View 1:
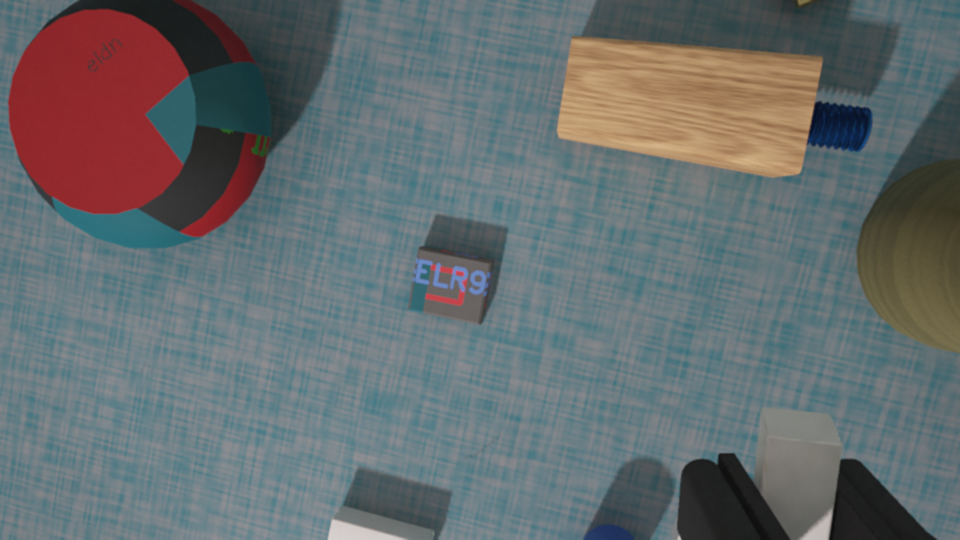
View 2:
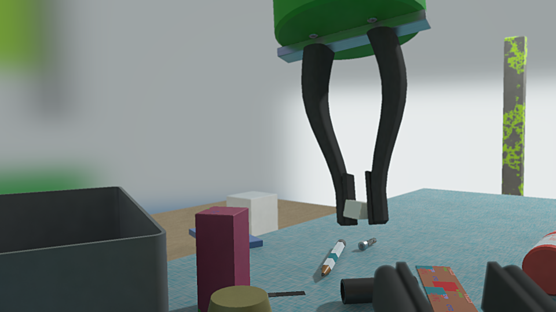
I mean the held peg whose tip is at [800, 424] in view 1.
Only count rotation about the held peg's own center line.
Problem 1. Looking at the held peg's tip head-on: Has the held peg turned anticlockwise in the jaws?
No
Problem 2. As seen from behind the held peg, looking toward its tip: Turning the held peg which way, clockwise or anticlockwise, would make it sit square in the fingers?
Clockwise
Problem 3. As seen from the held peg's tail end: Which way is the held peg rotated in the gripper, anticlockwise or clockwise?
Anticlockwise
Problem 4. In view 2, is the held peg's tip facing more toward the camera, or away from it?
Toward
